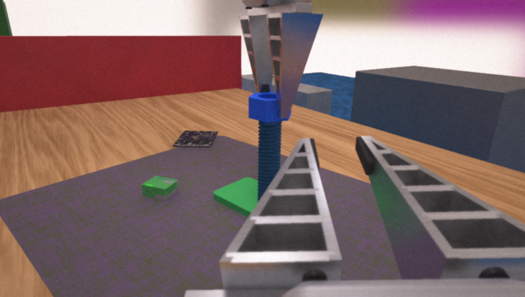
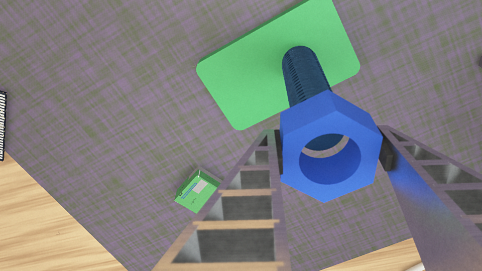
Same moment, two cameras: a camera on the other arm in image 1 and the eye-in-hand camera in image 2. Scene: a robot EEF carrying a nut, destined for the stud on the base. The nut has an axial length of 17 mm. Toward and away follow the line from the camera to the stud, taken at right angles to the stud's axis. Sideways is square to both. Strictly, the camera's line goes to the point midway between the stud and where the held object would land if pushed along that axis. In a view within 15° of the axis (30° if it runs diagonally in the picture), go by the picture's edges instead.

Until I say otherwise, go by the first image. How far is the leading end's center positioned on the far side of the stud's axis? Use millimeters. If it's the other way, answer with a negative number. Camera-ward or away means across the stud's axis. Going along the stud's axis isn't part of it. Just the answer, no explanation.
0
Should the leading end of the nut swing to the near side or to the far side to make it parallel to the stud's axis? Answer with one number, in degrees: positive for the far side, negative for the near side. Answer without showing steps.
0
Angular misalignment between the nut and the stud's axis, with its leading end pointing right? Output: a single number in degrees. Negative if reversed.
0
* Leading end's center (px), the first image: [270, 116]
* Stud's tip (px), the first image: [270, 120]
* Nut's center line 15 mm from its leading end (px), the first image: [270, 98]
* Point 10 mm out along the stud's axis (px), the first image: [270, 108]
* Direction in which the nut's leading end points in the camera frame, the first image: [-0.01, 0.94, 0.33]
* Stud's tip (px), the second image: [320, 130]
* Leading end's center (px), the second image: [322, 134]
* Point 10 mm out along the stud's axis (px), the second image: [324, 143]
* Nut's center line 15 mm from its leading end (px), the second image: [328, 156]
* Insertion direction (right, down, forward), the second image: [0.02, -0.50, 0.87]
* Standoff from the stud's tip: 3 mm
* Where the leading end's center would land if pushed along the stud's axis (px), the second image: [320, 130]
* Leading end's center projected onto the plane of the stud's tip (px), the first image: [270, 120]
